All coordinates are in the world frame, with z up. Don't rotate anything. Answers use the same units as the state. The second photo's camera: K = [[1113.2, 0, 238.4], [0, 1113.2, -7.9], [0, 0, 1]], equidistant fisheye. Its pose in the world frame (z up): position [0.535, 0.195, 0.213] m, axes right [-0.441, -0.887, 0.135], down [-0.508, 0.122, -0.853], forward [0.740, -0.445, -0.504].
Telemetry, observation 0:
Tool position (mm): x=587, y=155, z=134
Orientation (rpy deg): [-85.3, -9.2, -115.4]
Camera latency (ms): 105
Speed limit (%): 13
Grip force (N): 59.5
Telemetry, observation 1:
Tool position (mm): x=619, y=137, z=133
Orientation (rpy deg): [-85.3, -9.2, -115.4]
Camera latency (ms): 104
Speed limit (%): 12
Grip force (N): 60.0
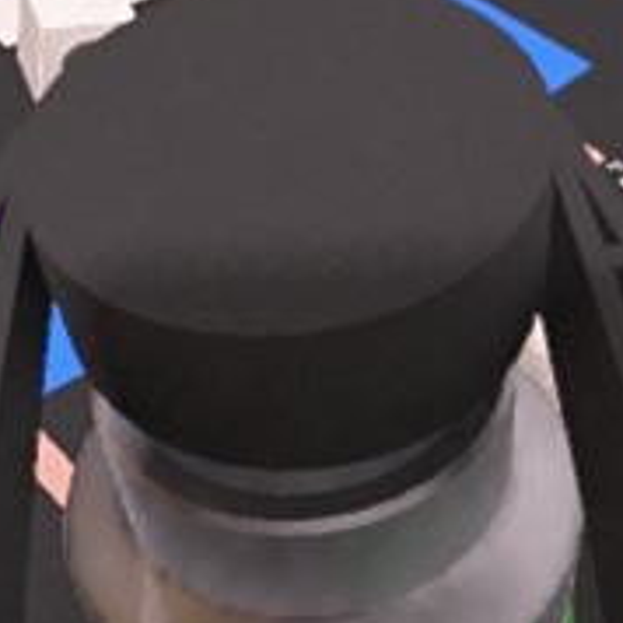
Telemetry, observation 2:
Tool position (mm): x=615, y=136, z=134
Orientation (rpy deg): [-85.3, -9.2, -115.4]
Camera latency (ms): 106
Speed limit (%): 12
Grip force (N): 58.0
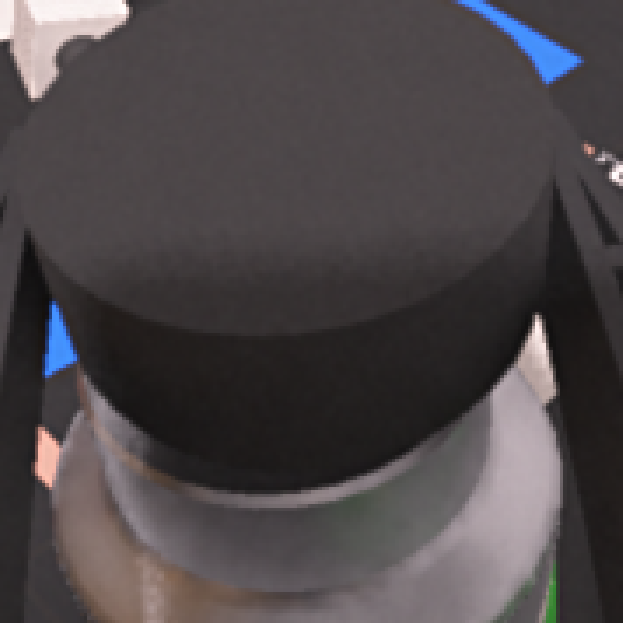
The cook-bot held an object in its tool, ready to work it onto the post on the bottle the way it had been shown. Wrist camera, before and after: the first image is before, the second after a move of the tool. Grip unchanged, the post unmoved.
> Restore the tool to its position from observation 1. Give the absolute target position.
x=619, y=137, z=133
